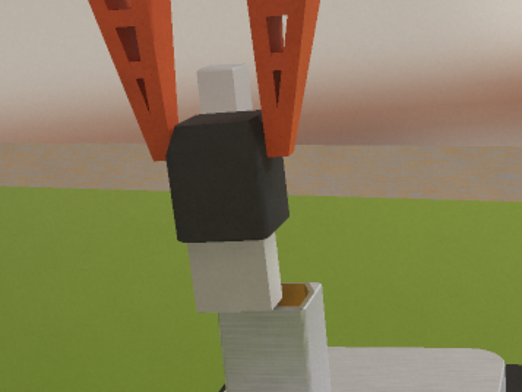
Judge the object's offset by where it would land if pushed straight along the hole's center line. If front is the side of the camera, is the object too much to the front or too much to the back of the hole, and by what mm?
Too much to the front, 3.8 mm.
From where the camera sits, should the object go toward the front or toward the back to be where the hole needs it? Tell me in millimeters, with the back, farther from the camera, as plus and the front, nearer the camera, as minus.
+3.8 mm
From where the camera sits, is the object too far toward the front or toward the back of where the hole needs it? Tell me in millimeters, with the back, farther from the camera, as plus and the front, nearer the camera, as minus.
-3.8 mm
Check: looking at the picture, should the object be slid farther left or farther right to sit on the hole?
Farther right
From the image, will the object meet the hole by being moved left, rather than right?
No
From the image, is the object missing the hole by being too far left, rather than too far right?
Yes
